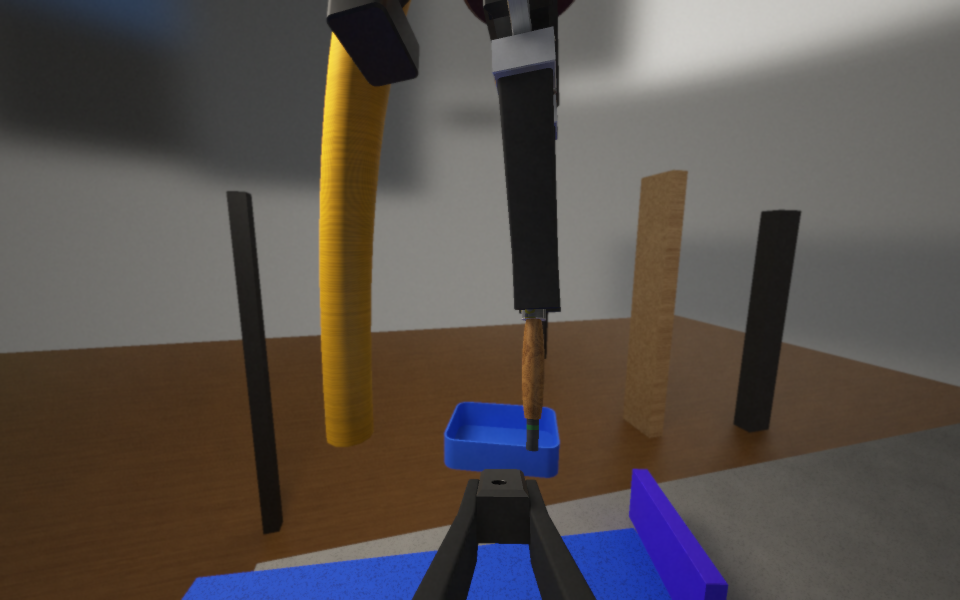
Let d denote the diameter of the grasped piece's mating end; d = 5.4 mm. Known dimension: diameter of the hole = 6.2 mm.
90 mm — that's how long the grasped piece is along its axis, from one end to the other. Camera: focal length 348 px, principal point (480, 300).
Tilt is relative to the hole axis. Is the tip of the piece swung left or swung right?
It's swung left.

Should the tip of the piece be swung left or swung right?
It should be swung right.

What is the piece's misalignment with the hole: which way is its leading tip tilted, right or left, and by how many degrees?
Left, 3 degrees

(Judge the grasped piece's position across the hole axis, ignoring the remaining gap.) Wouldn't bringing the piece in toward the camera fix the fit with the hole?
Yes

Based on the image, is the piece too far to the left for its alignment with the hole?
No
